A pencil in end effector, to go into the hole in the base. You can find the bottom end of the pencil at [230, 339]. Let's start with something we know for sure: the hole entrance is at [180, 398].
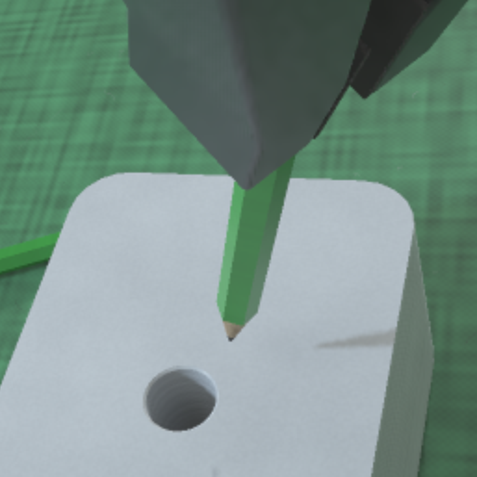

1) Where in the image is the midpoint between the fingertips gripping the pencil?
[279, 54]
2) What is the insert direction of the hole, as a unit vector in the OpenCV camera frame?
[0.34, 0.66, 0.67]
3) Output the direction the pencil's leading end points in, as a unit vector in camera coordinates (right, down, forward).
[0.11, 0.46, 0.88]
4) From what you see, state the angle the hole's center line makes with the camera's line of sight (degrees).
34 degrees
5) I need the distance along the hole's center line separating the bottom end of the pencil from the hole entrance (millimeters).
9.3 mm
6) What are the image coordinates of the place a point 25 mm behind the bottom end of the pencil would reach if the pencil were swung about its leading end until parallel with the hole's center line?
[201, 257]
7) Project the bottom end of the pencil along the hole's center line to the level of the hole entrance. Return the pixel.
[240, 367]
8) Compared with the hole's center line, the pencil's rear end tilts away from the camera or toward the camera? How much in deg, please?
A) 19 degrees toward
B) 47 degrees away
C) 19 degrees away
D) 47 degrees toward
A
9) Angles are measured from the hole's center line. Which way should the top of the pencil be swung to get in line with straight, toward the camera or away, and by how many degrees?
Away from the camera, 19°
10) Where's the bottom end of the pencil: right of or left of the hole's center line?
Right
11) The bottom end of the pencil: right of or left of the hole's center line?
Right
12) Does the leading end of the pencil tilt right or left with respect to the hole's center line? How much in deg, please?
Left, 9 degrees
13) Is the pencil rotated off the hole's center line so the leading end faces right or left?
Left
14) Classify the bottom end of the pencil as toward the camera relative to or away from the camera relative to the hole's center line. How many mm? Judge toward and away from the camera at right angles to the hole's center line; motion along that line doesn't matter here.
Away, 1.8 mm
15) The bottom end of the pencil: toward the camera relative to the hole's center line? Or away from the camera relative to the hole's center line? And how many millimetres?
Away, 1.8 mm
